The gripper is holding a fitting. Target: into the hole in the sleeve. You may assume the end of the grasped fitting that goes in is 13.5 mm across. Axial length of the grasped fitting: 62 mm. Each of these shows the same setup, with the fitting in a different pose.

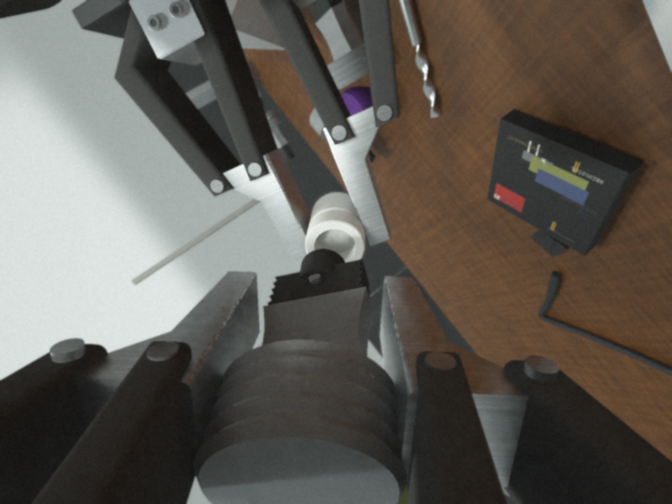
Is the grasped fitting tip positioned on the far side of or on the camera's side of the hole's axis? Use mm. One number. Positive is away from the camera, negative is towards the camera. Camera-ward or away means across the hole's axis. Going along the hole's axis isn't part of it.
-4.5

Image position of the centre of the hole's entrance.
[334, 247]

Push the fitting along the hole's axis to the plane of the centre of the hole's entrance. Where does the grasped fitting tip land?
[328, 235]

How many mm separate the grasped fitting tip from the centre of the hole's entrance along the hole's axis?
18.2 mm

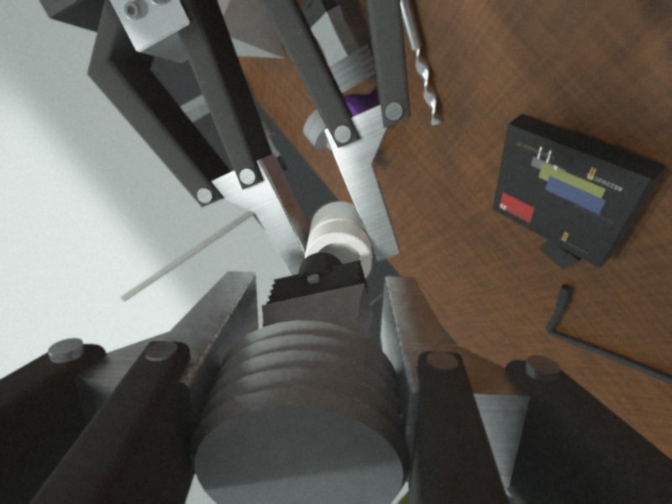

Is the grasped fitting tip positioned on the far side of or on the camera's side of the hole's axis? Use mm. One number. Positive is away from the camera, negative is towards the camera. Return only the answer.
1.3

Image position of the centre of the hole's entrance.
[338, 262]

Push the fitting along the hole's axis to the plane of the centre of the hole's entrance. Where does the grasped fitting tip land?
[322, 265]

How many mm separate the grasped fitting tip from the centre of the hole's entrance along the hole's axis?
3.2 mm
